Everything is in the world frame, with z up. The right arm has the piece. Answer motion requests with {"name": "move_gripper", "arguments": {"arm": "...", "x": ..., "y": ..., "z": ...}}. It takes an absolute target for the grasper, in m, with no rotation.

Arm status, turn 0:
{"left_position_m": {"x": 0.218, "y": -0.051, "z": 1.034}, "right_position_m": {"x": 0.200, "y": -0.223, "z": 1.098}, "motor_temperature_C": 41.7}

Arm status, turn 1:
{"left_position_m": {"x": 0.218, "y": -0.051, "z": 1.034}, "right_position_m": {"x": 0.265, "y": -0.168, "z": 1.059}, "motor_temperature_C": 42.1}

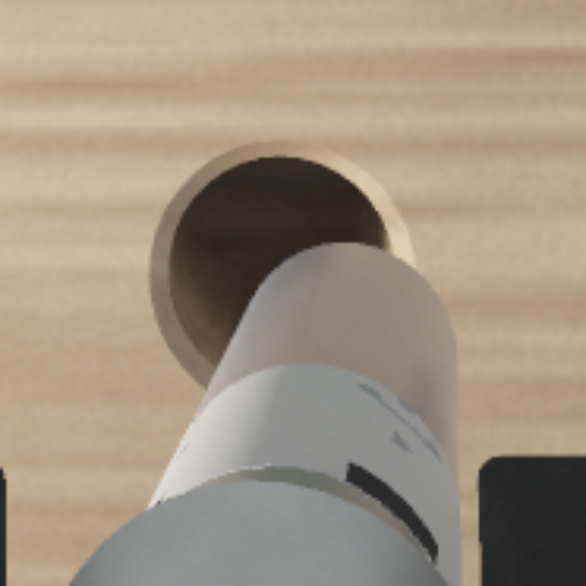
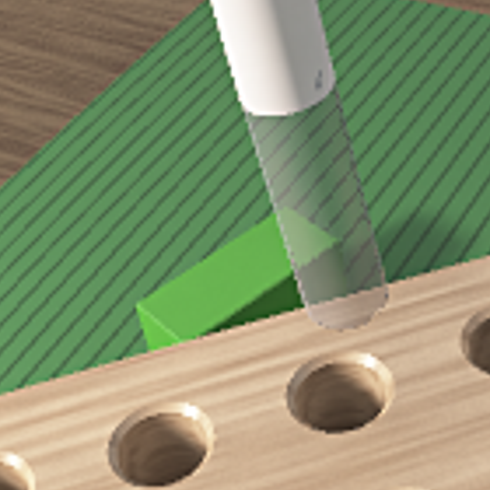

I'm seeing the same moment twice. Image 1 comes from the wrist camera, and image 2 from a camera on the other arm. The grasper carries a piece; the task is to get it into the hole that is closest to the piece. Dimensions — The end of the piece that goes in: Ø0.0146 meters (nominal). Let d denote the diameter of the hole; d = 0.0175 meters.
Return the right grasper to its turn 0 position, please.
{"name": "move_gripper", "arguments": {"arm": "right", "x": 0.200, "y": -0.223, "z": 1.098}}
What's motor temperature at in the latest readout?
42.1 C
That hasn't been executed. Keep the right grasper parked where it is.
{"name": "move_gripper", "arguments": {"arm": "right", "x": 0.265, "y": -0.168, "z": 1.059}}
